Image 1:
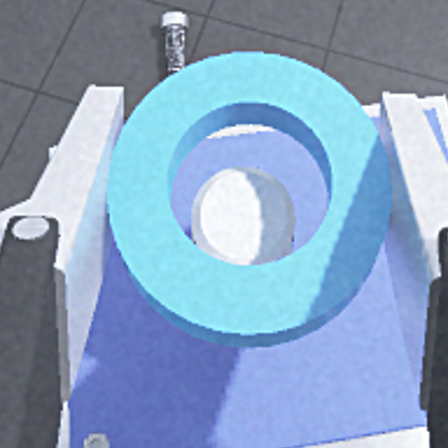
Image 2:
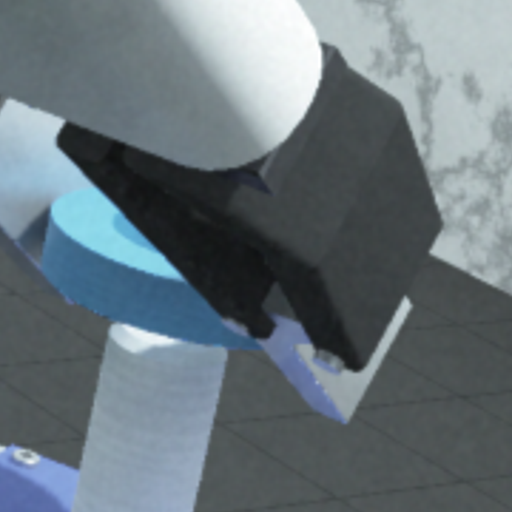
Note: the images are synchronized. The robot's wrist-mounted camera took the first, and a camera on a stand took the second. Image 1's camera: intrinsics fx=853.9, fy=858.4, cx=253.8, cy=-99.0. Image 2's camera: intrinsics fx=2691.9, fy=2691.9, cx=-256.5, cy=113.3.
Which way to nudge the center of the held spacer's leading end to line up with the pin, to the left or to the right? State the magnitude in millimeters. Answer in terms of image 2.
1 mm left
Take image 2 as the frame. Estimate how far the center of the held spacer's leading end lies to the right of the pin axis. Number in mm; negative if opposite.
+1
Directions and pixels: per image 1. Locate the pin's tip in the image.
x=243, y=214
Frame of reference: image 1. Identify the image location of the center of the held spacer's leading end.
x=249, y=199
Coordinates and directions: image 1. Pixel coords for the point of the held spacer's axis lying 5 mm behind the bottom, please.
x=249, y=188
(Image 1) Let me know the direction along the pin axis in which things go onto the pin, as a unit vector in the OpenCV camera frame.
[-0.01, 0.63, 0.78]
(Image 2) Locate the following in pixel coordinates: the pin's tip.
x=170, y=332
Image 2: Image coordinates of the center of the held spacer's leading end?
x=185, y=292
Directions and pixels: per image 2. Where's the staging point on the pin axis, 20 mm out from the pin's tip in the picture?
x=196, y=215
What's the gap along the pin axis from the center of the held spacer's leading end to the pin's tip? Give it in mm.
7 mm
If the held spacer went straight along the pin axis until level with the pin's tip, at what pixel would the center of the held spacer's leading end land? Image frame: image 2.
x=176, y=334
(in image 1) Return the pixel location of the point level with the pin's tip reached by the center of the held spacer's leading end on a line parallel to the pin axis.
x=249, y=213
